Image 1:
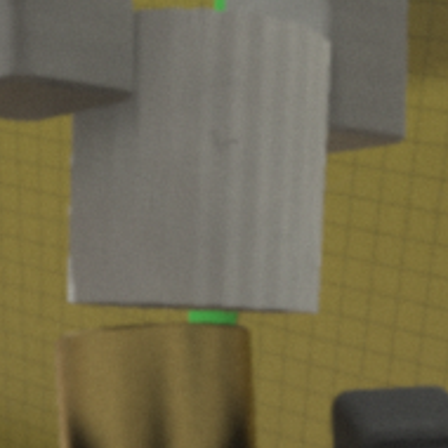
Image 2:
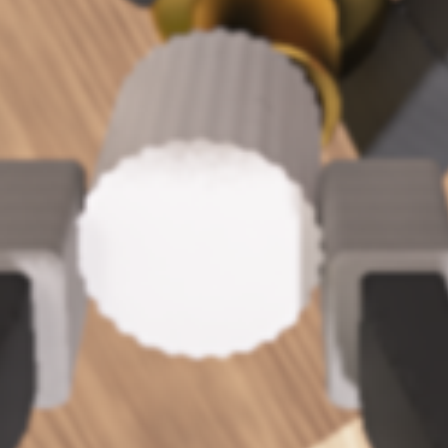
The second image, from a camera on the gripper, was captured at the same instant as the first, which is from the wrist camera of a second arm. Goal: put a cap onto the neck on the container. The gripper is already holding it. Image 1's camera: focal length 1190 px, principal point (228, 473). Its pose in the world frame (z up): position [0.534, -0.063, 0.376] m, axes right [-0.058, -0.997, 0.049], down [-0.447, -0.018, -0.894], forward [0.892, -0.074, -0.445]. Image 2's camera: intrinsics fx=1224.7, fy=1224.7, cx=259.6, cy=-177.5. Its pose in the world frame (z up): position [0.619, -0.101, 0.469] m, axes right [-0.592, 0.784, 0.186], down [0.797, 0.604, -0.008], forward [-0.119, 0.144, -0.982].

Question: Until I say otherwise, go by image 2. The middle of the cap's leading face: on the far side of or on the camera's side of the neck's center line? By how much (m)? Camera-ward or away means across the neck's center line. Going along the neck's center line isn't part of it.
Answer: 0.000 m
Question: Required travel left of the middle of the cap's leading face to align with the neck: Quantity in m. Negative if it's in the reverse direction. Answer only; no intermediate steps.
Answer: -0.005
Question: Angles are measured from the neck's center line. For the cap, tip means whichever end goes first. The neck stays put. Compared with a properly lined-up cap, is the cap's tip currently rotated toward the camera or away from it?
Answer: The tip is rotated 8° away from the camera.
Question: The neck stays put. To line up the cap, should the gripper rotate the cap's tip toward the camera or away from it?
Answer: Rotate the tip 8° toward the camera.
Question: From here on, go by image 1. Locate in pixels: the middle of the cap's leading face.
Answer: (193, 308)
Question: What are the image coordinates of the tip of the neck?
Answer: (153, 334)
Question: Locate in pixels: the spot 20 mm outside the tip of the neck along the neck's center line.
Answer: (138, 94)
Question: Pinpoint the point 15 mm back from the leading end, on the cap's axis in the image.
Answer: (199, 129)
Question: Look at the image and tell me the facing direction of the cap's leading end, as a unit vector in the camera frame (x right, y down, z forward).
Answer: [-0.04, 0.99, 0.11]
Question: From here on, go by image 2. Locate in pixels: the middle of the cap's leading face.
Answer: (217, 124)
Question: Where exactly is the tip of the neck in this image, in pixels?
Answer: (262, 111)
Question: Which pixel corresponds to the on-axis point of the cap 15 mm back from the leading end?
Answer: (205, 205)
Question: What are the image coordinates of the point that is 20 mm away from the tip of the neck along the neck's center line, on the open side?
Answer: (255, 245)
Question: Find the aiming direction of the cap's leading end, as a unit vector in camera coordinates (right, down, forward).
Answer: [0.04, -0.26, 0.97]
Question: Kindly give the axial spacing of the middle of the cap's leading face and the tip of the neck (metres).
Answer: 0.002
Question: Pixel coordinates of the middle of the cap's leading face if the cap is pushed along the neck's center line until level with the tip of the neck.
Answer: (218, 110)
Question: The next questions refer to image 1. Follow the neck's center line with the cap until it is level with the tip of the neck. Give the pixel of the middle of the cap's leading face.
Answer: (194, 335)
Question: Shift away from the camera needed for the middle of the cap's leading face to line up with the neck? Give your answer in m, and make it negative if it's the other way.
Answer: -0.003
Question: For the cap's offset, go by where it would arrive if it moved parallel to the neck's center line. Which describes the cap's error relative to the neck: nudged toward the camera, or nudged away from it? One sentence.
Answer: It's nudged away from the camera.
